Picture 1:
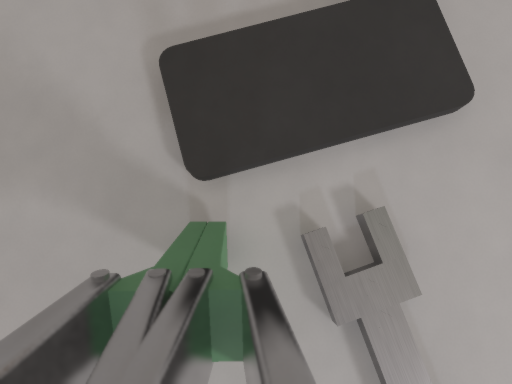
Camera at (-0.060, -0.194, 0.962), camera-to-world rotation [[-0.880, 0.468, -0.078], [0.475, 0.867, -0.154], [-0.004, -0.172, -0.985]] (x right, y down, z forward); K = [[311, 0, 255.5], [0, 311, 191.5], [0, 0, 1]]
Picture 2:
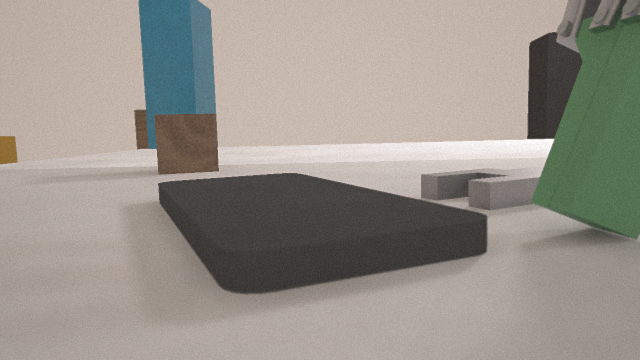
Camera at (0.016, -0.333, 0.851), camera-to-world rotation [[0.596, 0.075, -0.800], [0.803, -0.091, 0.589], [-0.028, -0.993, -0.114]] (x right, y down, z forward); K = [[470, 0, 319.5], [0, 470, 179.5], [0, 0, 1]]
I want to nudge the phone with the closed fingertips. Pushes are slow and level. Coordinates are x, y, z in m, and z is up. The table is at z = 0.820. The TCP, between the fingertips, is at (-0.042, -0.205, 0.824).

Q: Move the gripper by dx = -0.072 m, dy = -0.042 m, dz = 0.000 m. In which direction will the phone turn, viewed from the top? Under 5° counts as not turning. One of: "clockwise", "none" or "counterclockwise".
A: clockwise
